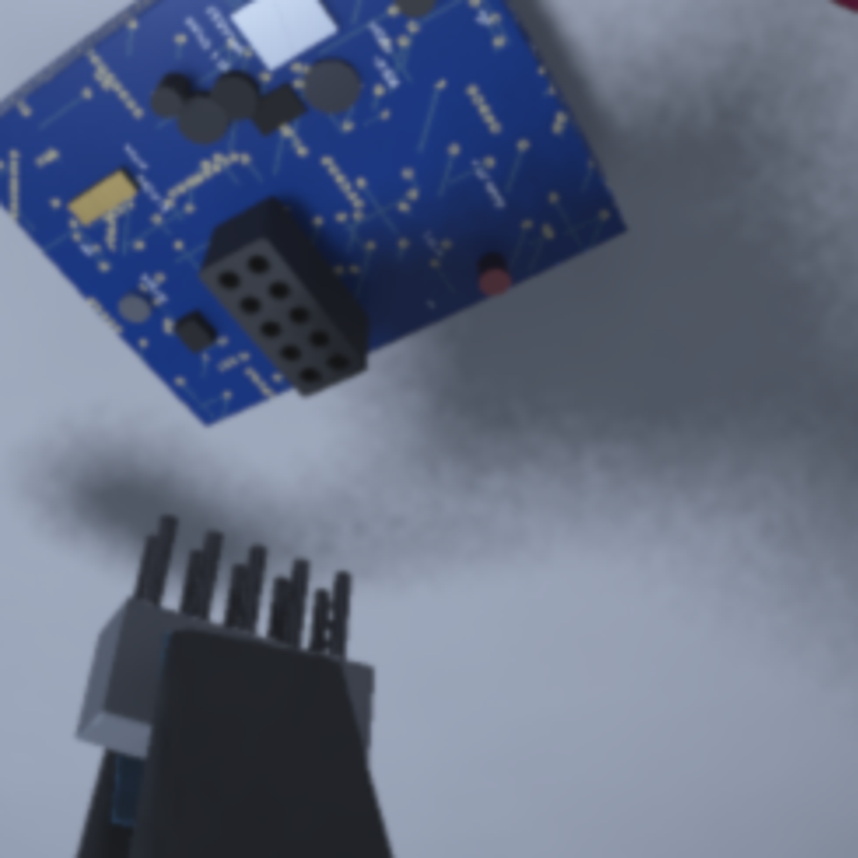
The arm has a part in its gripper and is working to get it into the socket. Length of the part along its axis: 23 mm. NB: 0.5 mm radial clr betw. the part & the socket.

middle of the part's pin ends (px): (249, 558)
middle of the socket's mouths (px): (285, 323)
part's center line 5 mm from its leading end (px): (243, 599)
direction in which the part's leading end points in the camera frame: [0.09, -0.67, 0.73]
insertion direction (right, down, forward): [0.08, -0.56, 0.83]

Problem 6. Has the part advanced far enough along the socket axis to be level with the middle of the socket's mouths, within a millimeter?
no
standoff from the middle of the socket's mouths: 42.7 mm
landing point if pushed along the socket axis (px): (287, 321)

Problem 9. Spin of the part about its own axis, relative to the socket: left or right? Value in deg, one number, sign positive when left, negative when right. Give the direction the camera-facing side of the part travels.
30

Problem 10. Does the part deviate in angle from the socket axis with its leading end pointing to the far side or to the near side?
near side
